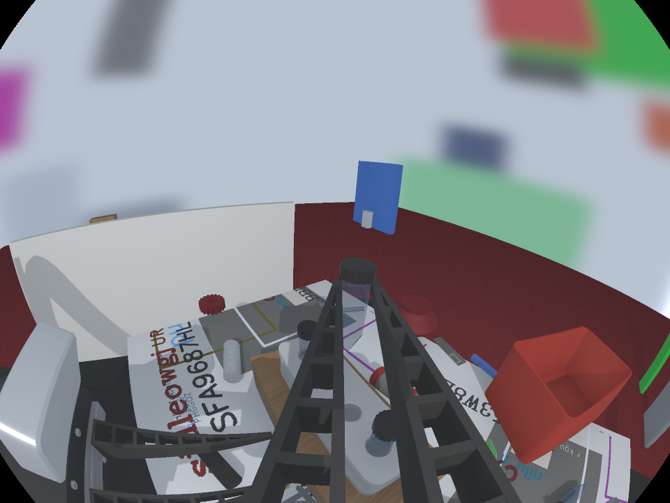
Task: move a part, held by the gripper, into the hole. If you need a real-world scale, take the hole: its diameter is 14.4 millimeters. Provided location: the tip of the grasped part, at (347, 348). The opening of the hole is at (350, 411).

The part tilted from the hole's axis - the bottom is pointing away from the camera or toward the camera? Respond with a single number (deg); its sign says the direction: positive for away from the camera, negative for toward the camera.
0

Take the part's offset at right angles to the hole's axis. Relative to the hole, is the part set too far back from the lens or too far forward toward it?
Too far back from the lens, 13 mm.

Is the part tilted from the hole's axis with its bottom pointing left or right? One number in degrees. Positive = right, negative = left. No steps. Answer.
0

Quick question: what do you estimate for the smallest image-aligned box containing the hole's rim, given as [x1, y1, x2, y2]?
[339, 402, 361, 421]

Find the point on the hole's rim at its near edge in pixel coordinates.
(348, 420)

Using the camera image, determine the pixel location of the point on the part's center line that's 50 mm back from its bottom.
(358, 266)

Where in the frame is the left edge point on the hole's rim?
(339, 409)

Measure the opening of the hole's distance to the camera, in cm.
16.3 cm

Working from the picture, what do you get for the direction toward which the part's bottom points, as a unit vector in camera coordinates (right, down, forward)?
[-0.08, 0.93, 0.35]

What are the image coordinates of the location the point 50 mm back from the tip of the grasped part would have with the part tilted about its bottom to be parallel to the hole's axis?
(358, 266)

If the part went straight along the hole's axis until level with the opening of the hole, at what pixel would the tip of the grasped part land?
(339, 394)
